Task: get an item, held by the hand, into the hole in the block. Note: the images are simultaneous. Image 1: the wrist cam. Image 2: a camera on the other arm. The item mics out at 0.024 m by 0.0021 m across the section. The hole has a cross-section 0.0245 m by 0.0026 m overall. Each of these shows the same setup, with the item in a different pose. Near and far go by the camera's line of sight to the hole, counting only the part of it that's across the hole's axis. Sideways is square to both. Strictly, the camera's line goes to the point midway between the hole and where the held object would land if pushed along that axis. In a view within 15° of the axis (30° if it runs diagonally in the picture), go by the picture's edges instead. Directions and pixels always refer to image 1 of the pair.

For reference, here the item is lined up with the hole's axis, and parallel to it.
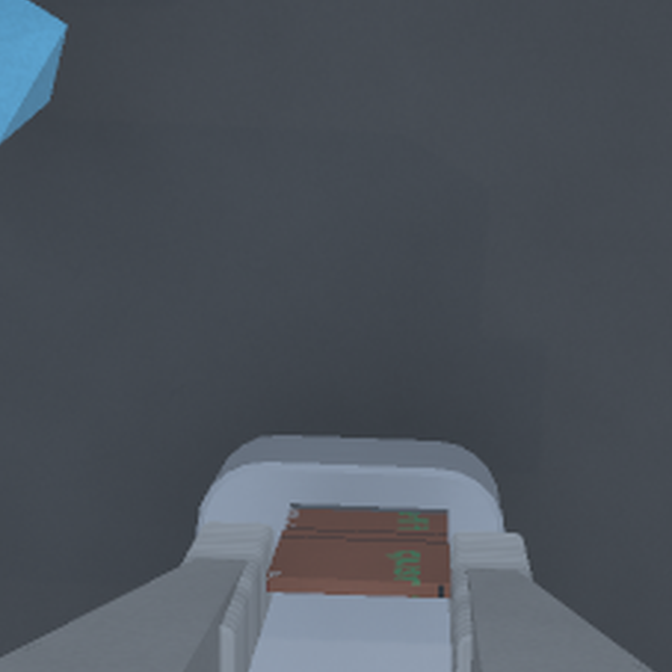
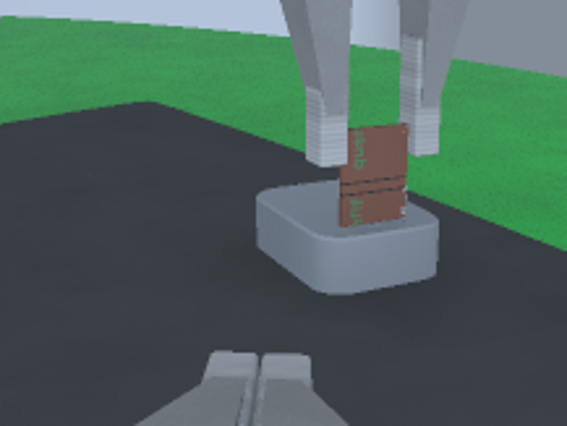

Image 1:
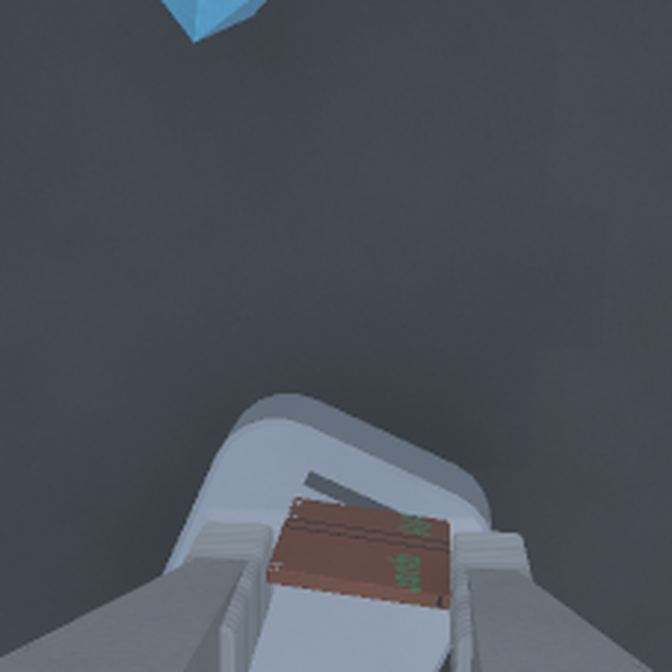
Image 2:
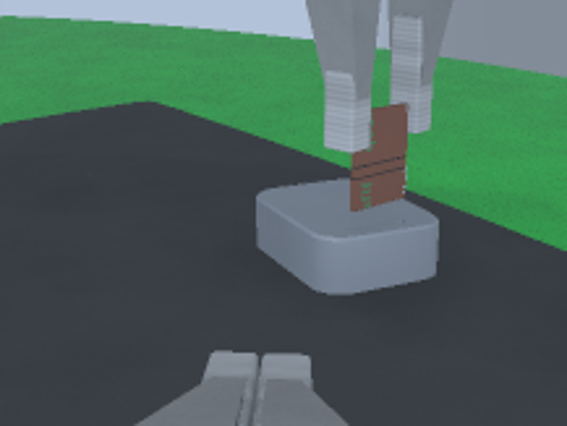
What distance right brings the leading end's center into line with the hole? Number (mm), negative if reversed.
1

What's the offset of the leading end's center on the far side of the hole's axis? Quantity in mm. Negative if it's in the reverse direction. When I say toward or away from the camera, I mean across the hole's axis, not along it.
-2

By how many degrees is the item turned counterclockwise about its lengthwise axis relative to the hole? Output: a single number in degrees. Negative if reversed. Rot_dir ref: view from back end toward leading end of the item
17

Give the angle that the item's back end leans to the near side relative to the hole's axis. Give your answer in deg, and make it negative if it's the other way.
0
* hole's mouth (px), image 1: [377, 510]
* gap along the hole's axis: 8 mm

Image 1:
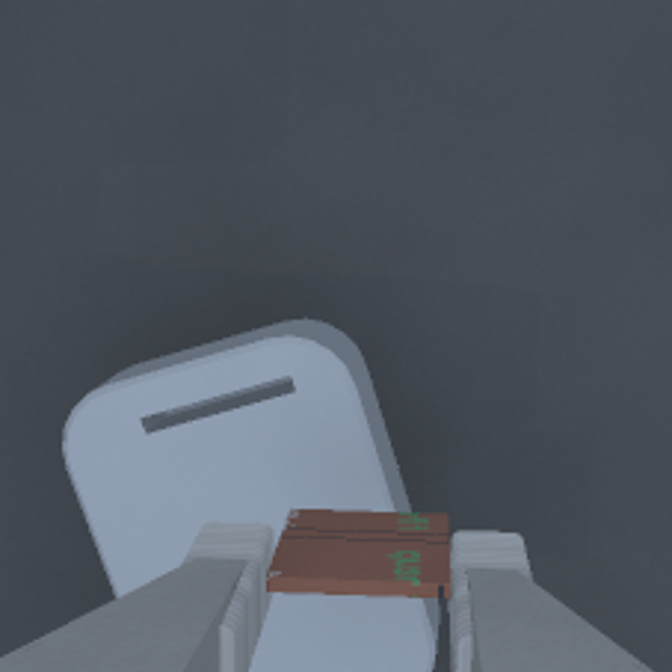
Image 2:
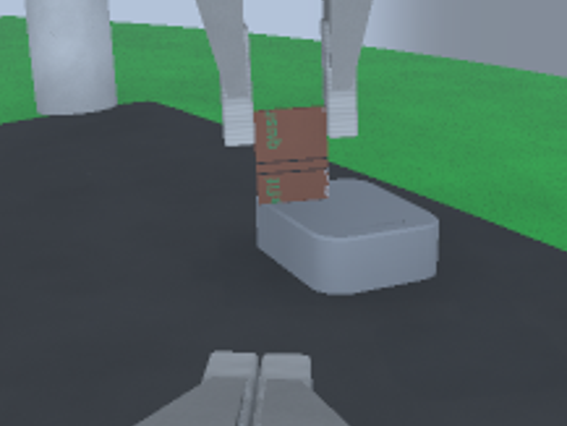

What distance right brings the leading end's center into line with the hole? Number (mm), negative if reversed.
-28

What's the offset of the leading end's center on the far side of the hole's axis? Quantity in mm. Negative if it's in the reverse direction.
2

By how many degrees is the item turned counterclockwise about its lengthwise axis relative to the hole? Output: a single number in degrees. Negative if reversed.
-19

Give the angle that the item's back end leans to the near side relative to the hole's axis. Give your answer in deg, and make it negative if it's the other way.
1
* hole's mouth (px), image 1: [217, 405]
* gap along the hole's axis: 5 mm

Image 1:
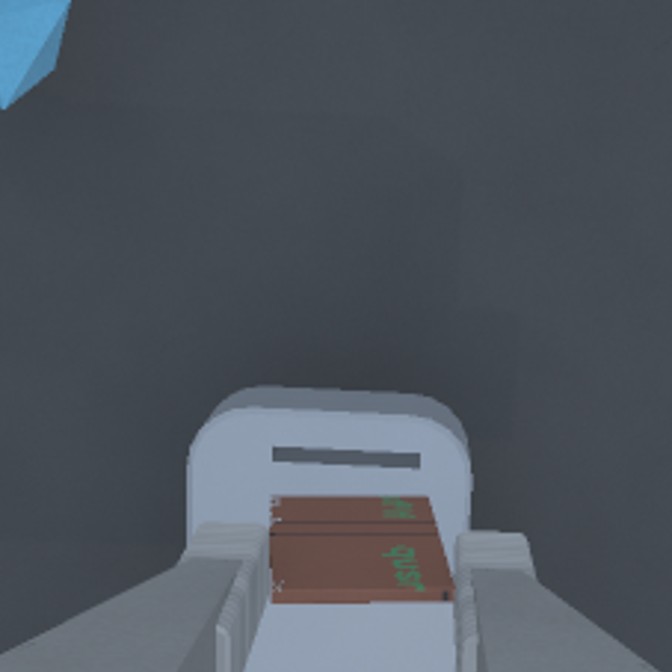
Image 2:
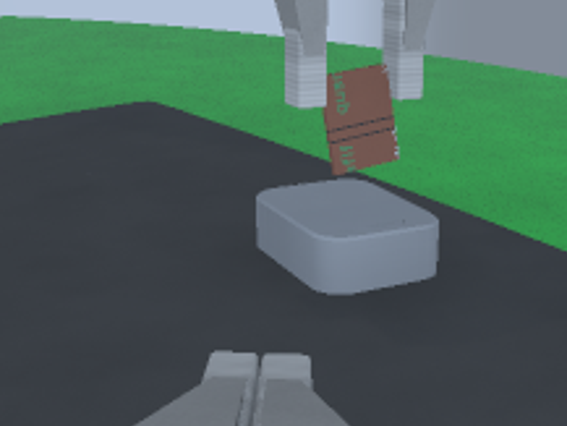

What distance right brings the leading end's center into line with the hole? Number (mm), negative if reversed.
-2

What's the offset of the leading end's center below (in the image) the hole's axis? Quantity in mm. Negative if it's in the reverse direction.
2

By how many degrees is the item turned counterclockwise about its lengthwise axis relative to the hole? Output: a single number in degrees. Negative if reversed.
1

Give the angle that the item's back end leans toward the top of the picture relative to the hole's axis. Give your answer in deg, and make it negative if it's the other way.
-7
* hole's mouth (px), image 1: [346, 457]
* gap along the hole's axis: 20 mm

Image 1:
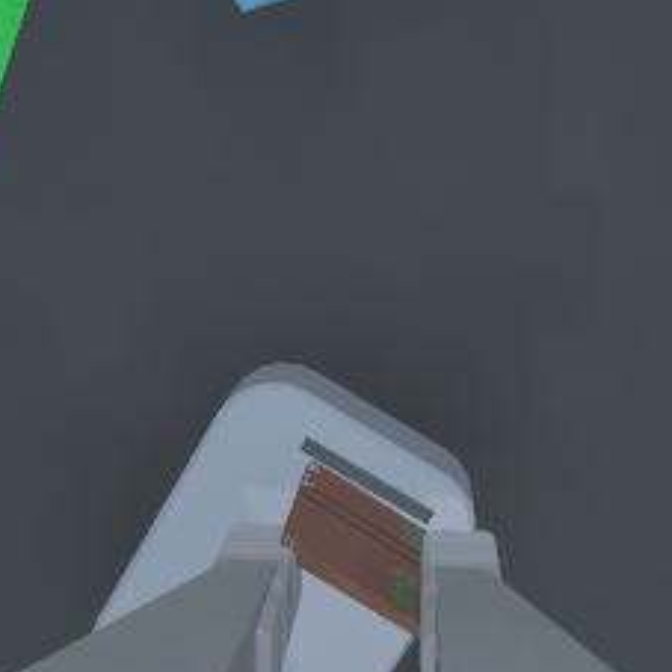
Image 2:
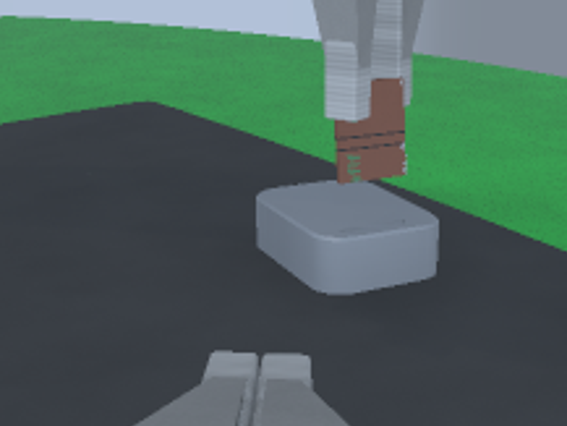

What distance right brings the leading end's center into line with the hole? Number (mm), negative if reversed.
-2

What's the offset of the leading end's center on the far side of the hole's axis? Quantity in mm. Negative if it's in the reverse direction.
-1

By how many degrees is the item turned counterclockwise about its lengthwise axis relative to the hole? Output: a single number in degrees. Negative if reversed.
-2

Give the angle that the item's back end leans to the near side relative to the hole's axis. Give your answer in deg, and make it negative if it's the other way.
-5
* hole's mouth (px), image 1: [367, 481]
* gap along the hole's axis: 17 mm

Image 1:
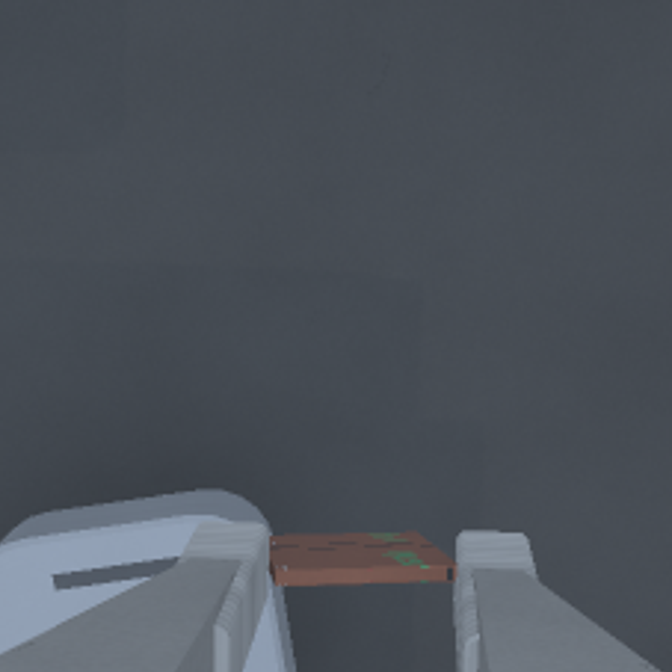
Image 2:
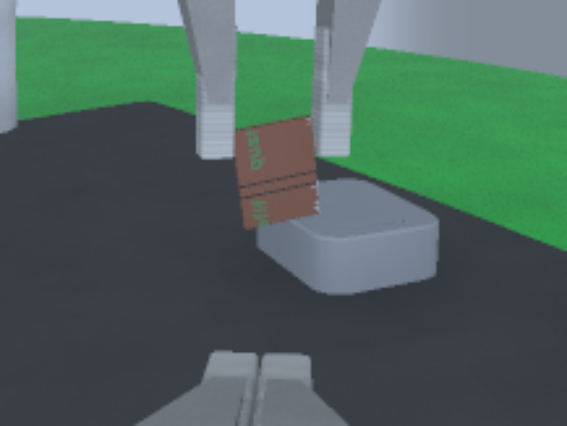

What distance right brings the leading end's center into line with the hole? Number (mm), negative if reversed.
-29

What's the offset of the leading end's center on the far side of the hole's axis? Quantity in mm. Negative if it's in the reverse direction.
-17

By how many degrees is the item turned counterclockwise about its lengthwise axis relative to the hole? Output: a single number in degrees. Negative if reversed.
-9

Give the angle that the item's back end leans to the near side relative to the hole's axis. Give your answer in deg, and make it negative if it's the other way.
8
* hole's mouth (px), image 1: [131, 571]
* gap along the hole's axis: 7 mm
